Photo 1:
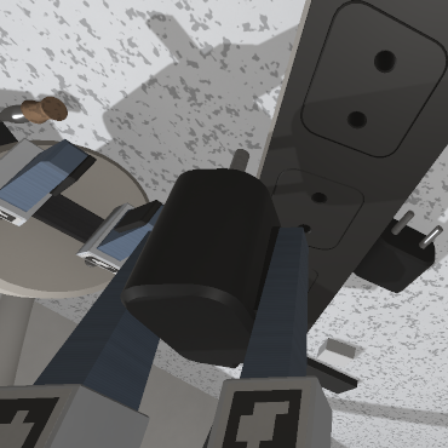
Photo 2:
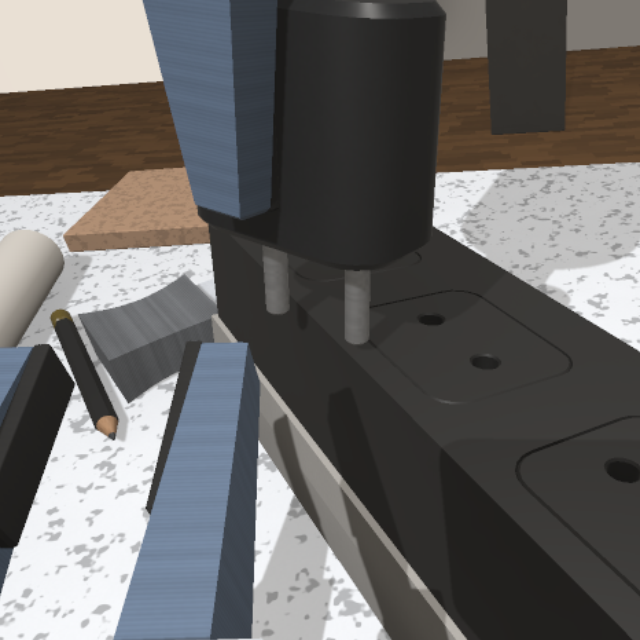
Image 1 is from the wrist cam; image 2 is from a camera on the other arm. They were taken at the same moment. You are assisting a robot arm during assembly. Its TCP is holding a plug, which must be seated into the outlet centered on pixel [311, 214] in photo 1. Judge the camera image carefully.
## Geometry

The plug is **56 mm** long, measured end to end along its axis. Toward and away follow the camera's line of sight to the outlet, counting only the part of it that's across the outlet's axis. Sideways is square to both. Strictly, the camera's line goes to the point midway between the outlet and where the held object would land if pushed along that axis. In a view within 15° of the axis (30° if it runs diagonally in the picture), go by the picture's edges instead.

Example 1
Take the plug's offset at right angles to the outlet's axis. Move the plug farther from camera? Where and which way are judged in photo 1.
Yes

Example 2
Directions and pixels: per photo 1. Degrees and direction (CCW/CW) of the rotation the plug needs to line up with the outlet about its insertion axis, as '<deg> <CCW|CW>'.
26 CW

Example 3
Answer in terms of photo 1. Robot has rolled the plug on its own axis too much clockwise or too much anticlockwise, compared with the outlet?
anticlockwise

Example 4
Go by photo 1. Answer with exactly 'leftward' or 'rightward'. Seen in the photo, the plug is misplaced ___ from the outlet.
leftward

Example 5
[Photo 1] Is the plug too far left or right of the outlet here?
left

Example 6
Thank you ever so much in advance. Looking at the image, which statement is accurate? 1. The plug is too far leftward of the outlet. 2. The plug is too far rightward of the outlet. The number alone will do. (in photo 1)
1
